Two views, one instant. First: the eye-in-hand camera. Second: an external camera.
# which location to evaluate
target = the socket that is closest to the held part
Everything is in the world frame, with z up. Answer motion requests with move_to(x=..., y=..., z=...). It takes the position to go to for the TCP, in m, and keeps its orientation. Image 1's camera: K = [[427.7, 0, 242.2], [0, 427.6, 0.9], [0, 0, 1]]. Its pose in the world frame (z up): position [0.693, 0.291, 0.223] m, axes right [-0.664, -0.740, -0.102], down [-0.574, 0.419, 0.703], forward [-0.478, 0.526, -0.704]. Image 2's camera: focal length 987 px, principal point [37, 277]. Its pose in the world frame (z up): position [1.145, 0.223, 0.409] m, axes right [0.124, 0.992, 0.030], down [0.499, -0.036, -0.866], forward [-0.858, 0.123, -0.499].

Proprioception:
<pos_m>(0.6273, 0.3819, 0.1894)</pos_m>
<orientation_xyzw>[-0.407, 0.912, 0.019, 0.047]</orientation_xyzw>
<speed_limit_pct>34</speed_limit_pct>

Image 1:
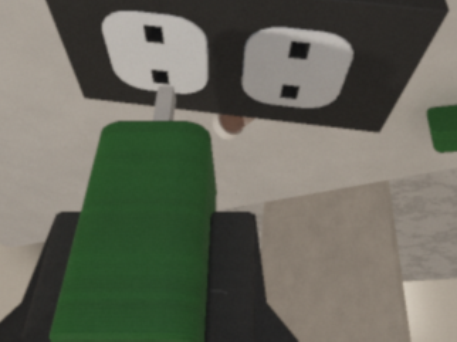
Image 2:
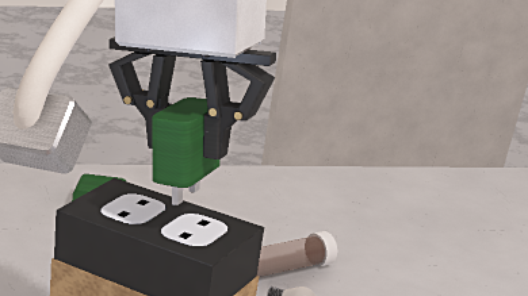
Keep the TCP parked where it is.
move_to(x=0.6273, y=0.3819, z=0.1894)
